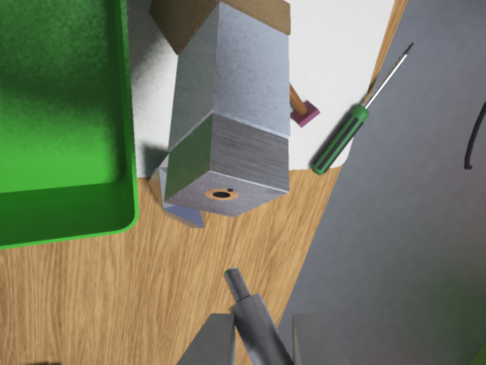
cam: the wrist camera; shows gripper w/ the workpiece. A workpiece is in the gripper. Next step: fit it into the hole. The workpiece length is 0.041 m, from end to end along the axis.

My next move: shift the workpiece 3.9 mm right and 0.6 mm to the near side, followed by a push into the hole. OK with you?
No. That move goes the wrong way. Tilt the workpiece's rear end 27° left and 4° to the far side, pivoting on its leading end. Shift the workpiece 3.9 mm left and 0.6 mm to the near side. Then guide it straight in.
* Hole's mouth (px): (221, 194)
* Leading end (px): (229, 269)
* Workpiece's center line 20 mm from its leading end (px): (256, 328)
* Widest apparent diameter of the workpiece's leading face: 12 px
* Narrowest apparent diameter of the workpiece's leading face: 2 px
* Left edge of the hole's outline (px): (212, 194)
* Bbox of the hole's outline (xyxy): [212, 191, 230, 197]
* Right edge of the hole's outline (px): (230, 195)
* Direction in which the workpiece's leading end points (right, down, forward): [-0.43, -0.82, 0.37]
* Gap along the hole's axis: 25.7 mm
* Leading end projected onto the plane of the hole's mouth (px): (232, 195)
